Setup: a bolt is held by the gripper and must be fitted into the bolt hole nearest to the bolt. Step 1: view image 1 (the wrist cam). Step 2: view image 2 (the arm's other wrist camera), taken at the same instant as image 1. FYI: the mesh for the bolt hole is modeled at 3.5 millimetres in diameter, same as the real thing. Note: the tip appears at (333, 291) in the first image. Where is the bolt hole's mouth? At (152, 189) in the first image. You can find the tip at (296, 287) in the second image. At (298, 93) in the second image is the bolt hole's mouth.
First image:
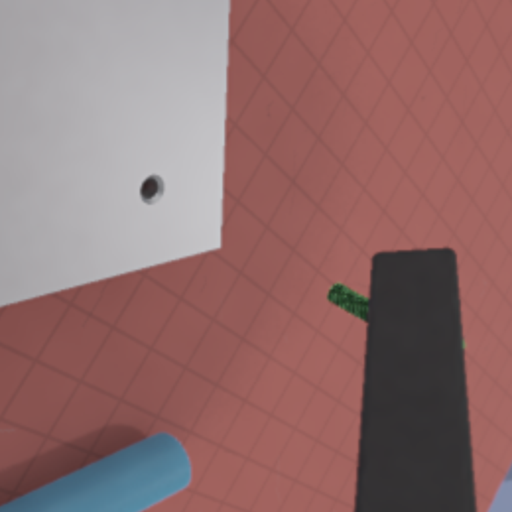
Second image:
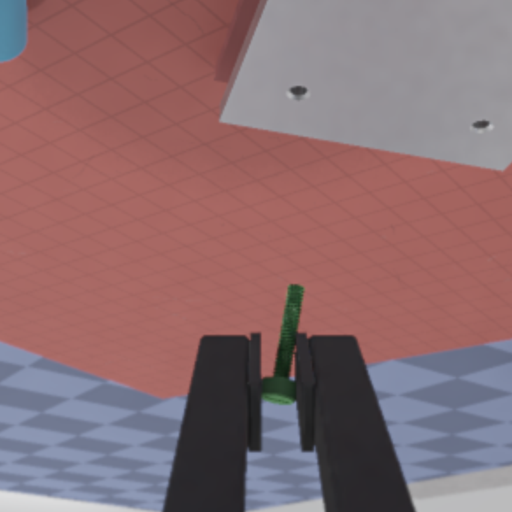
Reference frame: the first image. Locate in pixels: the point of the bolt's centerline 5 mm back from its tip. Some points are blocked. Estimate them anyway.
(363, 308)

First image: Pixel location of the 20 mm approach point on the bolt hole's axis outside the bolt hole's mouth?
(240, 223)

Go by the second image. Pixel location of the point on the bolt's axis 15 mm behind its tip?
(281, 373)

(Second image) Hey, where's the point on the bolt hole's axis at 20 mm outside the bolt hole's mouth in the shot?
(297, 180)

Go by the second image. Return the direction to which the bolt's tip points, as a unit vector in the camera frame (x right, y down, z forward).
[0.18, -0.86, 0.49]

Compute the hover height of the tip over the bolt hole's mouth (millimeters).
43.9 mm

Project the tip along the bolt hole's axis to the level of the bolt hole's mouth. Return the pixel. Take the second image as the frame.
(300, 75)

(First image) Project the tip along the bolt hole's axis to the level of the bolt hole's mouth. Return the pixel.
(121, 204)

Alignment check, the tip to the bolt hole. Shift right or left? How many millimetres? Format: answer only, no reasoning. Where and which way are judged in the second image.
left, 0.2 mm

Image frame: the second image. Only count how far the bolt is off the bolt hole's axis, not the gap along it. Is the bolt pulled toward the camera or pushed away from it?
pulled

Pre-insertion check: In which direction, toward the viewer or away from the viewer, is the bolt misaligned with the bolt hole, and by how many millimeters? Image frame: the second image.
Toward the viewer, 6.1 mm

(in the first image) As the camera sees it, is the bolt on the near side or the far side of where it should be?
the near side

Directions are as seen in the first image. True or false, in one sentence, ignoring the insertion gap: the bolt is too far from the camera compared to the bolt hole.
False, it is not too far from the camera.

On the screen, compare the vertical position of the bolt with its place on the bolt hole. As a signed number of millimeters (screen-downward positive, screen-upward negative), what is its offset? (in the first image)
+4.0 mm
